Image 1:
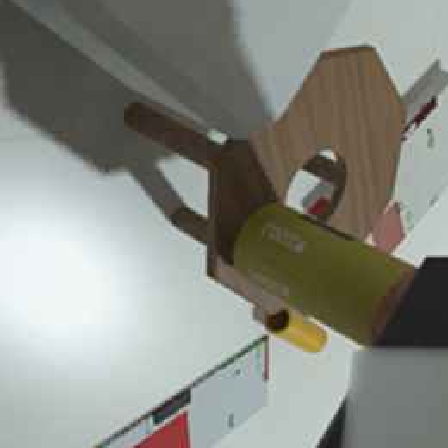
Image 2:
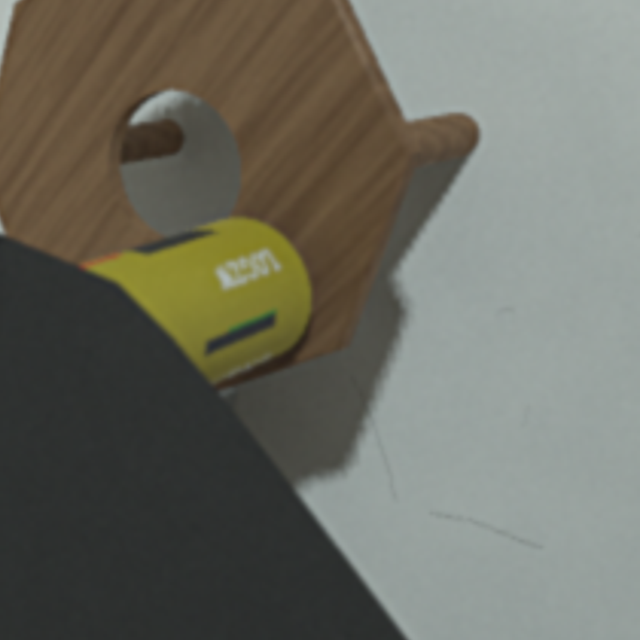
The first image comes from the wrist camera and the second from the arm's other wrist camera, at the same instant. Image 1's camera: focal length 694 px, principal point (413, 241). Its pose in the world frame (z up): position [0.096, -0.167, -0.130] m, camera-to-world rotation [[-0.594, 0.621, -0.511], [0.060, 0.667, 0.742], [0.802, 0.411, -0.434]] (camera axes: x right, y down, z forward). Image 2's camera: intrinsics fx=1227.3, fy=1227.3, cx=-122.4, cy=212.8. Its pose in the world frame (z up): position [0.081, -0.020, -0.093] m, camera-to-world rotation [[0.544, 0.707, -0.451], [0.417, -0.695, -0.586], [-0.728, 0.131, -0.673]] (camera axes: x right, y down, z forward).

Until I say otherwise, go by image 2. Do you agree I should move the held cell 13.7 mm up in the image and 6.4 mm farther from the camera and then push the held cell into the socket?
Not yet. Tilt the held cell's back end 2 deg up in the image and 4 deg closer to the camera, pivoting on its tip. Then make that move, and guide it straight in.
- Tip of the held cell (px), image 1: (265, 242)
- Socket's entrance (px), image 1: (317, 192)
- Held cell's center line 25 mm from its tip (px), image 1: (380, 301)
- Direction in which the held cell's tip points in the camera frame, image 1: [-0.80, -0.36, 0.48]
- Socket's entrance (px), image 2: (171, 168)
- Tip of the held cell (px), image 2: (247, 287)
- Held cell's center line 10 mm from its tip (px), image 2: (187, 310)
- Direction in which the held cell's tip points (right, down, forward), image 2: [0.76, -0.18, 0.63]
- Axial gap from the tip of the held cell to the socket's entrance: 2.0 mm
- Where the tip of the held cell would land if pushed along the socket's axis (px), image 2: (258, 283)
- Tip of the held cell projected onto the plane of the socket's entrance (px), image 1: (256, 237)
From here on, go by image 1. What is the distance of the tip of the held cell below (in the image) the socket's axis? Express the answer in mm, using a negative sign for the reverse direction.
11.9
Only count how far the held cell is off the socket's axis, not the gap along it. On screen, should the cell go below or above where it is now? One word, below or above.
above
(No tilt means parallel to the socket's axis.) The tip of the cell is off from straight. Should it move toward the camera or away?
toward
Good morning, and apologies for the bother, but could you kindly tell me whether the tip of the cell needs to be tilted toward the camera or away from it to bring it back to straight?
Toward
